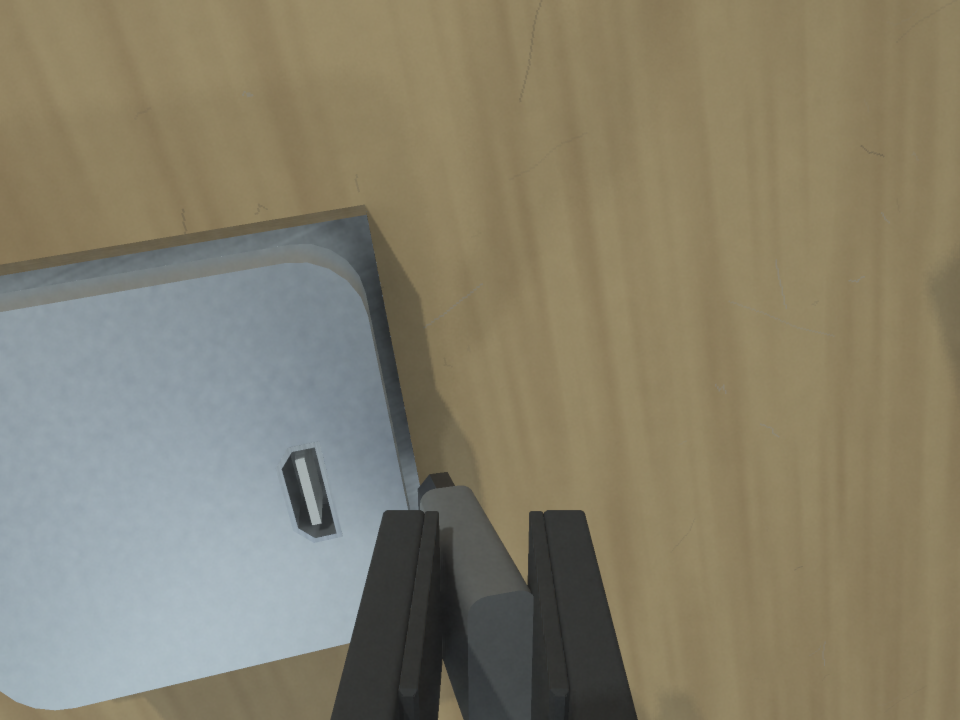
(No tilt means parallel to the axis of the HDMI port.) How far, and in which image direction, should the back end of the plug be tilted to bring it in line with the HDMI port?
6° to the left
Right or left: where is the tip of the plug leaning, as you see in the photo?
left
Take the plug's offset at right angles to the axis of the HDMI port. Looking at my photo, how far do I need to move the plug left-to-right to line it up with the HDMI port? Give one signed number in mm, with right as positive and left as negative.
-17.8 mm
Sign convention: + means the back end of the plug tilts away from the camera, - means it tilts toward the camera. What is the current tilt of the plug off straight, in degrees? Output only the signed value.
-4
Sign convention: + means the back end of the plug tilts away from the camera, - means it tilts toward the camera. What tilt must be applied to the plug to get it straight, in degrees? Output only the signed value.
+4
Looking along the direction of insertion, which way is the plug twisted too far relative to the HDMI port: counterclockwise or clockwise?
clockwise
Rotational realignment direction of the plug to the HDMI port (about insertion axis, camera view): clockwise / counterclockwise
counterclockwise
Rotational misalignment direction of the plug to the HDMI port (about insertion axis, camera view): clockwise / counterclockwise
clockwise
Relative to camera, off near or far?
Far
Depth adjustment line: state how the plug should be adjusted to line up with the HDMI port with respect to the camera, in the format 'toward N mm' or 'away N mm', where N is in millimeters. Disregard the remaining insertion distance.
toward 4.5 mm
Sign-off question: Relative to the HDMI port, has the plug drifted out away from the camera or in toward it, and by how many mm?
Out away from the camera, 4.5 mm
